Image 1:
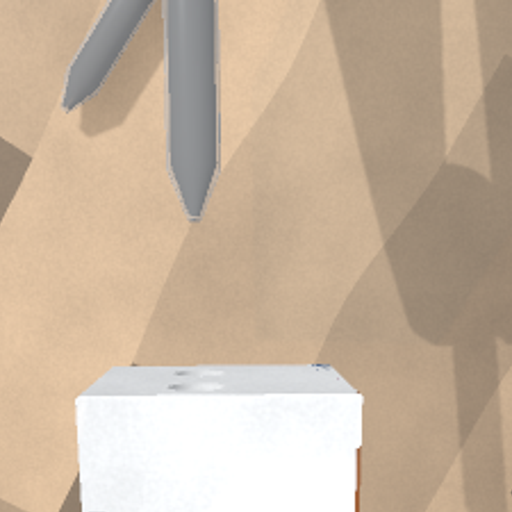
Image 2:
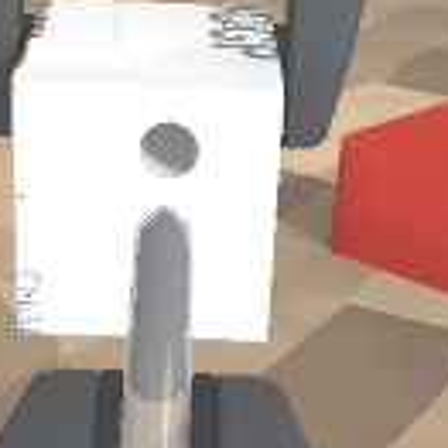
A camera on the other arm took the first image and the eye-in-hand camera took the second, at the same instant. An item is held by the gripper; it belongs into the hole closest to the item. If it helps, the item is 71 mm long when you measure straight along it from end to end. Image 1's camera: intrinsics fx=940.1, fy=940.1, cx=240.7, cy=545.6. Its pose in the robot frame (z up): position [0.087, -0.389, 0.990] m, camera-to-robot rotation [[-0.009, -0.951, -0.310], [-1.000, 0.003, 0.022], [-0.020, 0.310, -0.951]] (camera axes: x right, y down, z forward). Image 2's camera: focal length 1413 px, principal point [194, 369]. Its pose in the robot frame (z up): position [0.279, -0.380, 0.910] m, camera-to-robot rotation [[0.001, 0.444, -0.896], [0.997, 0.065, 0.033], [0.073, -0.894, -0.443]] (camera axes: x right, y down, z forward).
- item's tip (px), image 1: [194, 220]
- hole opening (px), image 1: [197, 386]
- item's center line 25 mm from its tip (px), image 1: [191, 43]
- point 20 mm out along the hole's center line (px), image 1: [194, 252]
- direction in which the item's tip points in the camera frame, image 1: [0.01, 0.99, 0.12]
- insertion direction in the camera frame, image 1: [0.01, 0.96, 0.28]
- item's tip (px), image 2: [165, 210]
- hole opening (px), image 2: [169, 150]
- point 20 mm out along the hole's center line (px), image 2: [166, 196]
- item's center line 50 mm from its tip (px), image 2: [154, 439]
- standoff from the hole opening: 24.6 mm
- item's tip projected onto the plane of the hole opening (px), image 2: [168, 152]
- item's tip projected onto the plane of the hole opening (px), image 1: [198, 386]

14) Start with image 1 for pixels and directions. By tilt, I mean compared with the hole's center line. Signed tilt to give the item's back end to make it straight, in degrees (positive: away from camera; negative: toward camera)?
-10°

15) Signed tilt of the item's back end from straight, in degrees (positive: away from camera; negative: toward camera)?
+10°

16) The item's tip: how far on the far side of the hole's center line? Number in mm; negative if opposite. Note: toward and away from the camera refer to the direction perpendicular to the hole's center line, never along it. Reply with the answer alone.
0.3
